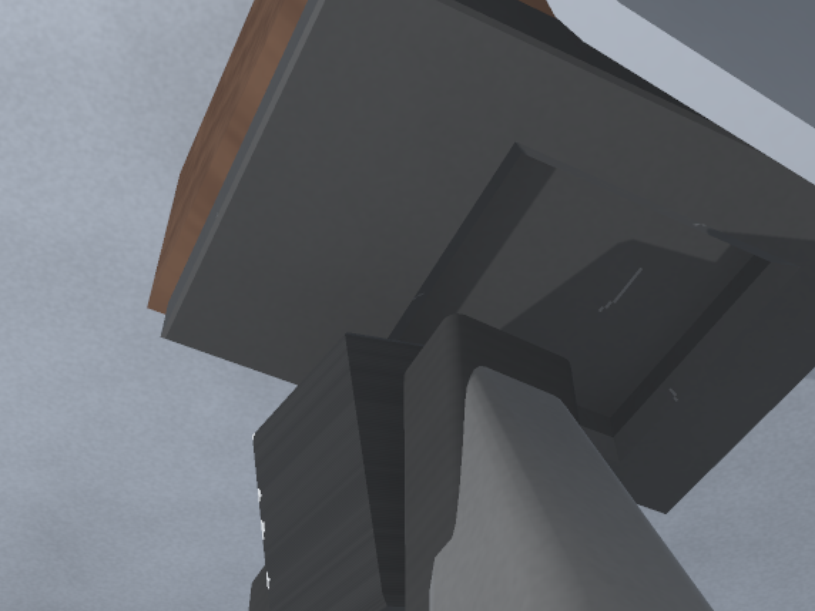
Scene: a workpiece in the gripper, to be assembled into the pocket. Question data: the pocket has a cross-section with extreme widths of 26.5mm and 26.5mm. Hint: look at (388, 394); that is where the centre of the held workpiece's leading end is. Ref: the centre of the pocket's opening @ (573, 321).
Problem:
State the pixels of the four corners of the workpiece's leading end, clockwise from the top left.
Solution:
(347, 332), (520, 360), (421, 444), (261, 426)
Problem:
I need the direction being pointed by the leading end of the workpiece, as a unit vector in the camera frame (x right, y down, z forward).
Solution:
[-0.14, -0.89, 0.44]
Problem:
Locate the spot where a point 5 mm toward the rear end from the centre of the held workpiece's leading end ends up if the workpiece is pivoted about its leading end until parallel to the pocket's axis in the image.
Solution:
(386, 433)
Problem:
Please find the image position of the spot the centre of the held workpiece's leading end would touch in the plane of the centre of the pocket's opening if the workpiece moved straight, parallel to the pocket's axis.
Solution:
(390, 335)
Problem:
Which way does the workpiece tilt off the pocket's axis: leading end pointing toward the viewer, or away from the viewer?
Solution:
Toward
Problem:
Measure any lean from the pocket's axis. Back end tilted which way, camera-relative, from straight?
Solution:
Away from the camera.
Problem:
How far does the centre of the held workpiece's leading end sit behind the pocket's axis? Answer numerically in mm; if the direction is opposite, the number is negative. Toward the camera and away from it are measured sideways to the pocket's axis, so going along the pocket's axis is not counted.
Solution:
1
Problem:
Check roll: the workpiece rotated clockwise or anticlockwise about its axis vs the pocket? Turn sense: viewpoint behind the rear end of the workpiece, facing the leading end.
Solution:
Clockwise
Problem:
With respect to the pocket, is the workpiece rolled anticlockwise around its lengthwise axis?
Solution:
No
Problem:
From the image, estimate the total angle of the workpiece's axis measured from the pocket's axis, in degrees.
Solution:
20°
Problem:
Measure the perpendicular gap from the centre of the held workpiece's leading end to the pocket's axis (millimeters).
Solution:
18 mm
